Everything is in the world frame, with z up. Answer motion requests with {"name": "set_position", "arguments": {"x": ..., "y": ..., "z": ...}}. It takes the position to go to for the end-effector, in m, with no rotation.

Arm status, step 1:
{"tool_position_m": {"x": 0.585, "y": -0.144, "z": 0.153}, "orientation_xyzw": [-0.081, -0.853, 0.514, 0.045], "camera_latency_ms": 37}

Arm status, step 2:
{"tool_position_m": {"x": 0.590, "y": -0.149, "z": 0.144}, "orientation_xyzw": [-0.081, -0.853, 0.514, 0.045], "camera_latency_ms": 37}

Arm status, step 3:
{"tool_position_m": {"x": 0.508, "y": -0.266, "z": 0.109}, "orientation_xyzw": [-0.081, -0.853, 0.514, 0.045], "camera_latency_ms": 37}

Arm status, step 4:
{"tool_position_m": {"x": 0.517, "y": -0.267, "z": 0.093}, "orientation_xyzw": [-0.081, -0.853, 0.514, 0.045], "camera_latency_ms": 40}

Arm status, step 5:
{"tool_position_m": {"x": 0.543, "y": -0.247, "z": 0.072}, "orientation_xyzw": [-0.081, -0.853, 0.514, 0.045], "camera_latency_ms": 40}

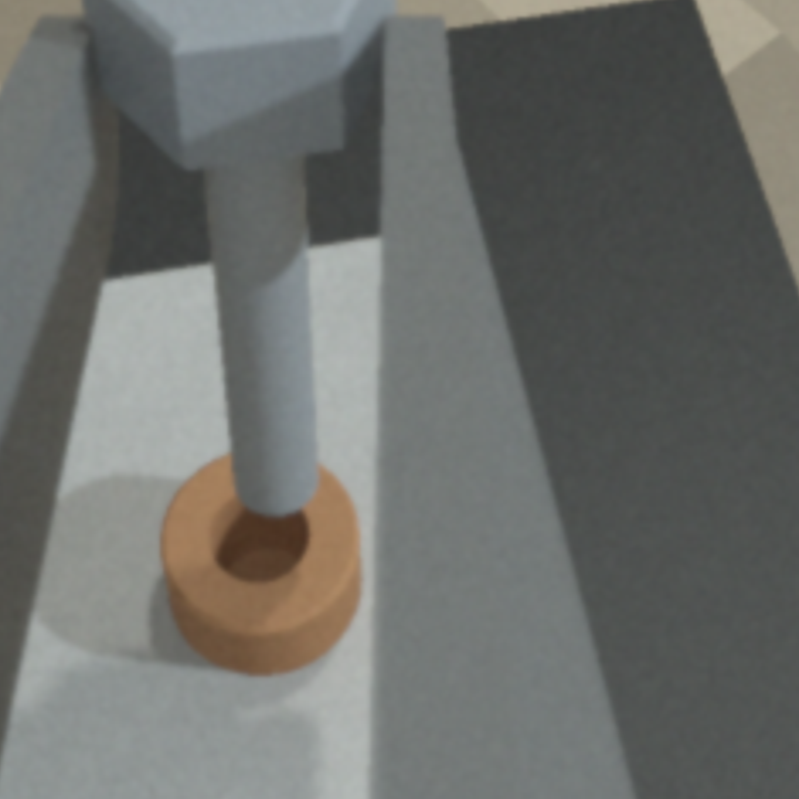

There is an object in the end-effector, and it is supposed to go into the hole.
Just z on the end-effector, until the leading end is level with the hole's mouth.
{"name": "set_position", "arguments": {"x": 0.543, "y": -0.247, "z": 0.064}}

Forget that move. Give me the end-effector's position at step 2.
{"x": 0.590, "y": -0.149, "z": 0.144}

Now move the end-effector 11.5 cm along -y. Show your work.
Now at {"x": 0.543, "y": -0.247, "z": 0.072}
Move by {"x": 0.000, "y": -0.115, "z": 0.000}
x: 0.543 + 0.000 = 0.543
y: -0.247 - 0.115 = -0.362
z: 0.072 + 0.000 = 0.072
So: {"name": "set_position", "arguments": {"x": 0.543, "y": -0.362, "z": 0.072}}
